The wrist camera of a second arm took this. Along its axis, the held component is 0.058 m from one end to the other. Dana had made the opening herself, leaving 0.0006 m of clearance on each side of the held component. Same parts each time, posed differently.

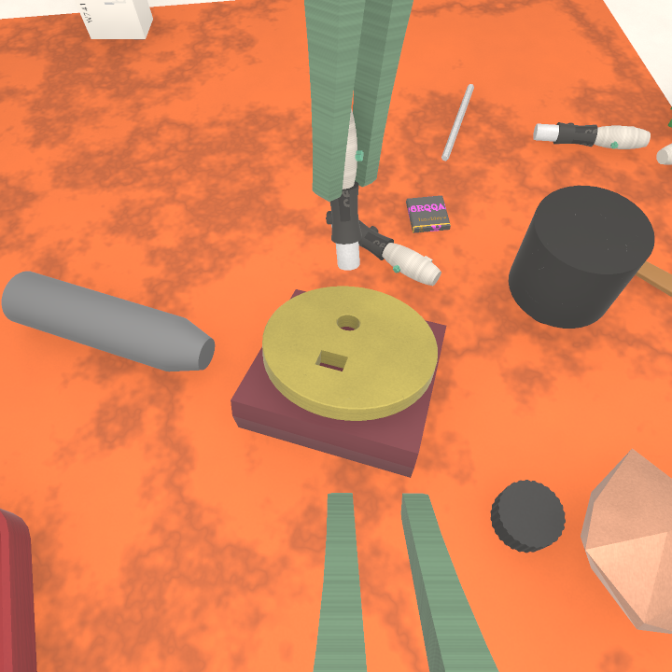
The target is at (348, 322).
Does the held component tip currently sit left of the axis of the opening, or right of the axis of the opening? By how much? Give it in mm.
2 mm left
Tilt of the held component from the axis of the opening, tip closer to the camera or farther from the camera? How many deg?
9 deg closer

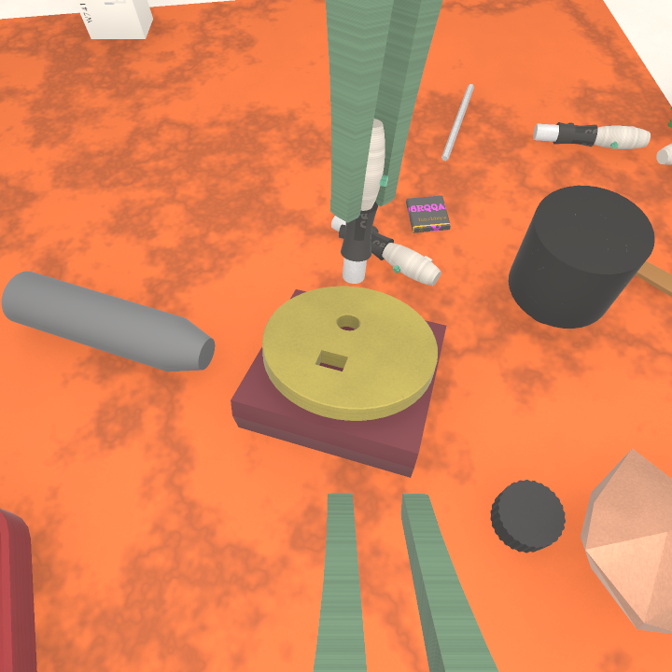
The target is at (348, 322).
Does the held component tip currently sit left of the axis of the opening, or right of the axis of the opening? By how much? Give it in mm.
0 mm
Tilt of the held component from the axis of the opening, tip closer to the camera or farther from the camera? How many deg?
0 deg

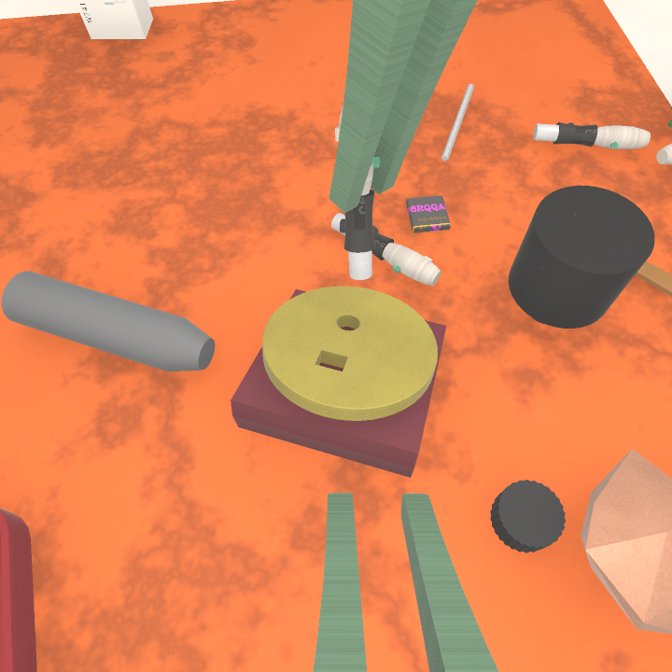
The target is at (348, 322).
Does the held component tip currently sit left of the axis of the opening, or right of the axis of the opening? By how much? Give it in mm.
3 mm right
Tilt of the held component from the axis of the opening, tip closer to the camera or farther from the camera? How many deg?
12 deg closer

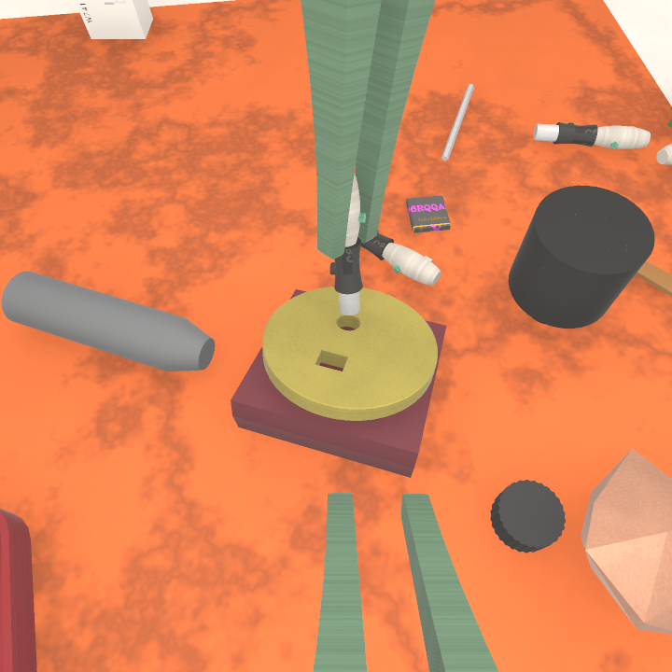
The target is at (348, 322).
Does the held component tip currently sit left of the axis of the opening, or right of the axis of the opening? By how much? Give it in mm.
0 mm
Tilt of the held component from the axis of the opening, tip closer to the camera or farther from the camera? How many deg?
5 deg closer

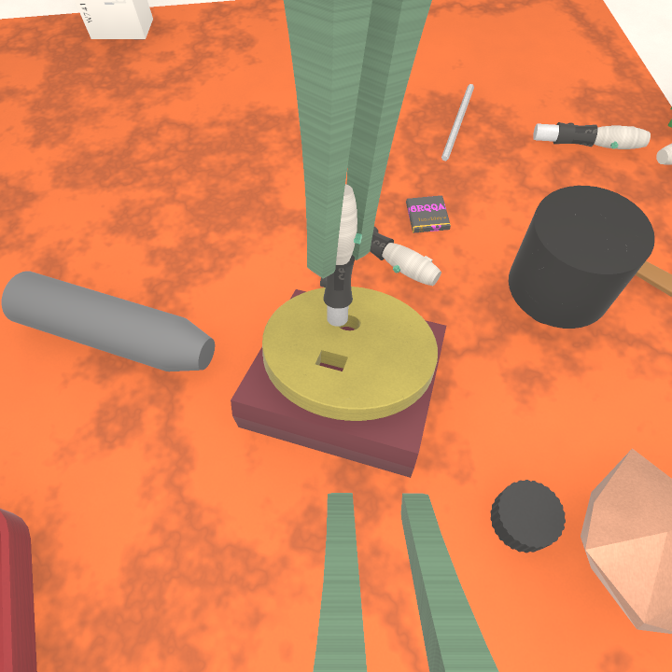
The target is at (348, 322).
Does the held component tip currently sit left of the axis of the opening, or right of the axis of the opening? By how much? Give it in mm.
4 mm left
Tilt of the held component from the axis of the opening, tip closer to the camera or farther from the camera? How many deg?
3 deg farther

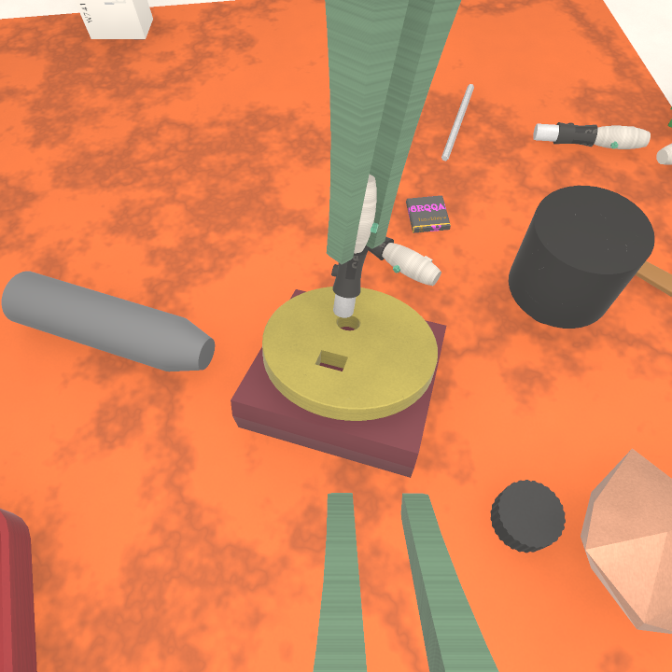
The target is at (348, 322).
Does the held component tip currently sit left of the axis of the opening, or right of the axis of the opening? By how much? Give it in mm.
3 mm left
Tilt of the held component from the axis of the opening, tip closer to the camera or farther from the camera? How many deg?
3 deg closer

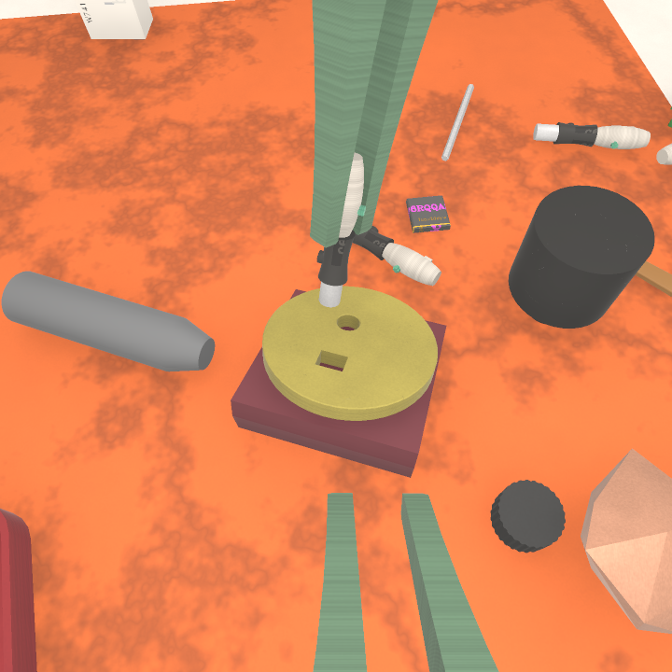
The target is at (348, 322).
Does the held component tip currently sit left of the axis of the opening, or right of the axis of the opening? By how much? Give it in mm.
8 mm left
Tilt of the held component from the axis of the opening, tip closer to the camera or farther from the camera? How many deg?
4 deg closer

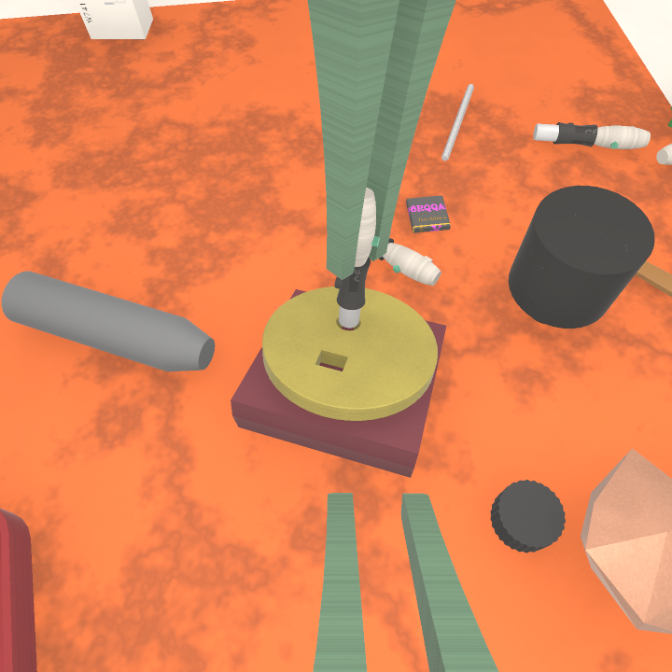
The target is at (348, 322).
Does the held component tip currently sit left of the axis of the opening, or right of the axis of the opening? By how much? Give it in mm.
0 mm
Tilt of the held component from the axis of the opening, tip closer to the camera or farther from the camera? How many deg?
2 deg farther
